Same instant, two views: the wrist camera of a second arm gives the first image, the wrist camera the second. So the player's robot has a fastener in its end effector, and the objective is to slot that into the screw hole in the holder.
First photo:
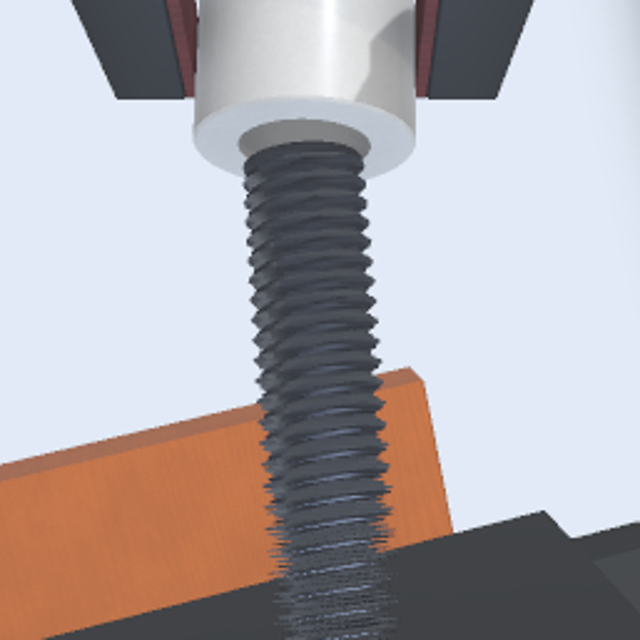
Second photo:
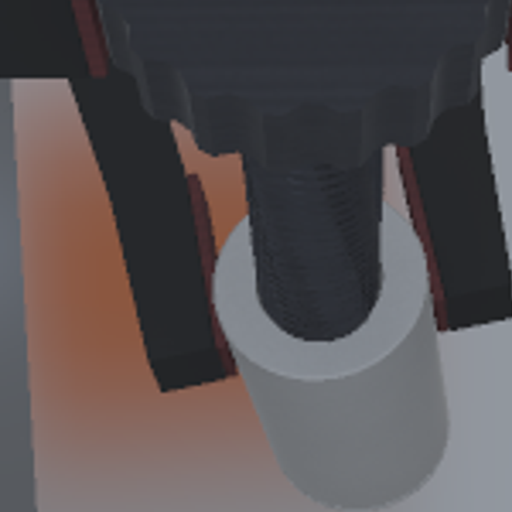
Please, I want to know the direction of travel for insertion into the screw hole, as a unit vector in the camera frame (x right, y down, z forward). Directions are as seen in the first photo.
[0.01, -0.94, 0.34]
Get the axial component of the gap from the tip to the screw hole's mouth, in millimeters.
1.1 mm
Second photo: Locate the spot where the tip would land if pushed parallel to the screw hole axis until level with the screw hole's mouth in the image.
(319, 291)
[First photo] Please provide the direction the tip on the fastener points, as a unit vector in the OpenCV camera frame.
[-0.08, -0.96, 0.27]
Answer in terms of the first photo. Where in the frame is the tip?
(302, 160)
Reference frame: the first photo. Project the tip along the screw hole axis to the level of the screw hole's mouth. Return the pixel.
(302, 152)
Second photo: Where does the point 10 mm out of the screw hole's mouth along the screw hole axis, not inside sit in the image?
(309, 245)
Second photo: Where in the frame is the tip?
(318, 288)
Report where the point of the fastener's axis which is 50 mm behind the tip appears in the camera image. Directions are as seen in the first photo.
(332, 559)
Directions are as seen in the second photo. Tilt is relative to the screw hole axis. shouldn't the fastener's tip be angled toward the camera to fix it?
yes
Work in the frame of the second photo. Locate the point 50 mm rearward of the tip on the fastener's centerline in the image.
(310, 110)
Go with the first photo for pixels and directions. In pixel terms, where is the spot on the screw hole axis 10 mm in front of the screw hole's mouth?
(303, 220)
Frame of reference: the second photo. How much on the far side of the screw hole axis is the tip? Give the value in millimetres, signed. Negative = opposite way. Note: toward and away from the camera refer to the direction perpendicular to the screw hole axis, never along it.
-1.9
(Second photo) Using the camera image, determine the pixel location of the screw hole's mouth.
(319, 278)
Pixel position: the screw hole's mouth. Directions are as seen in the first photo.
(304, 146)
